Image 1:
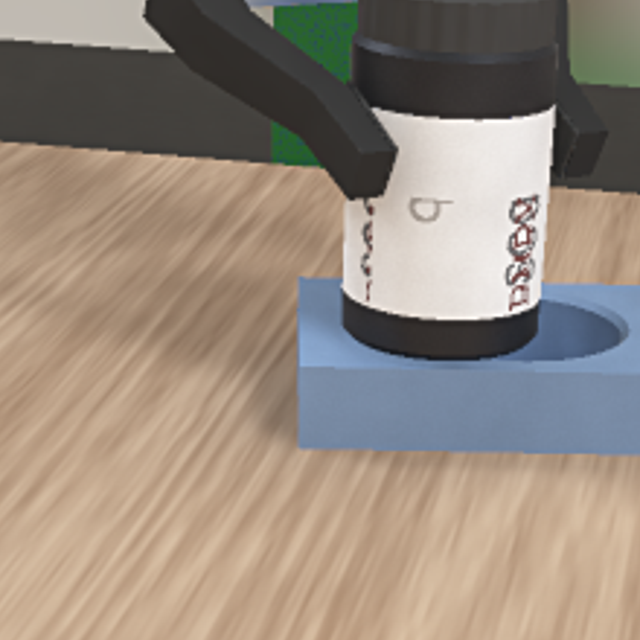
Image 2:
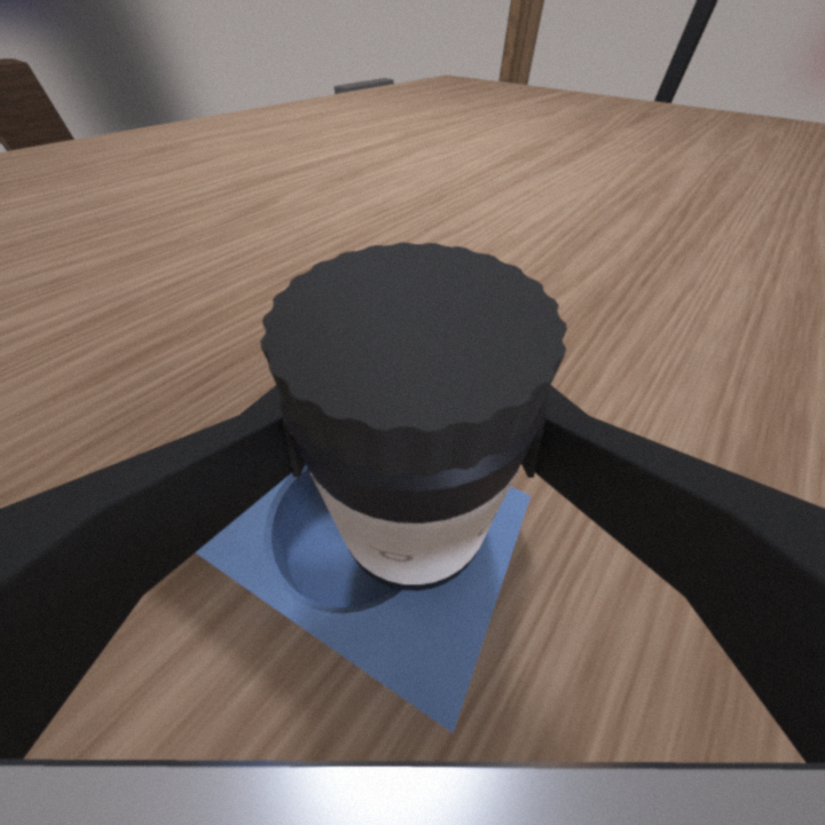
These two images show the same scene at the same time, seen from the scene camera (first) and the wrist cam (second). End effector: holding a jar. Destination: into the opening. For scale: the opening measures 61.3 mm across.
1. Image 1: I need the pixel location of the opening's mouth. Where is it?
x=511, y=322

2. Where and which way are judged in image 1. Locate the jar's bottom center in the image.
x=439, y=332

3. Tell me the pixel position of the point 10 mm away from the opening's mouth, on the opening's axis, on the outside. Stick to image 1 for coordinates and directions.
x=513, y=287

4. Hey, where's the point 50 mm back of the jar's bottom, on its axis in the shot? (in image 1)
x=449, y=148

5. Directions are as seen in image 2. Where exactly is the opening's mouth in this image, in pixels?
x=352, y=515

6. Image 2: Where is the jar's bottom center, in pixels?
x=413, y=515

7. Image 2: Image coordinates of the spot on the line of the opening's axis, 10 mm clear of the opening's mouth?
x=348, y=504

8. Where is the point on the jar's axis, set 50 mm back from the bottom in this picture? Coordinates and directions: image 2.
x=413, y=443

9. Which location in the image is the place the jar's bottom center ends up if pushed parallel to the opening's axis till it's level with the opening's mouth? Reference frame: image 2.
x=413, y=515

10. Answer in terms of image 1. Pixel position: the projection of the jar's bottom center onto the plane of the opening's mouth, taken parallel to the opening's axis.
x=438, y=333

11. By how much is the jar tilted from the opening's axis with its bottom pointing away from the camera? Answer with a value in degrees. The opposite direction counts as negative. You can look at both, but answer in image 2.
0

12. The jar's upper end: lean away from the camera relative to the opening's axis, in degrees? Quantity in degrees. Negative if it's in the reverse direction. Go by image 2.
0

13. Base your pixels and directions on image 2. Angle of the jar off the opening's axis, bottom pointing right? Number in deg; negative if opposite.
1

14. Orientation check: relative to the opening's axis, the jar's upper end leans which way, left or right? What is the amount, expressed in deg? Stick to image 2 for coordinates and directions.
left, 1 deg
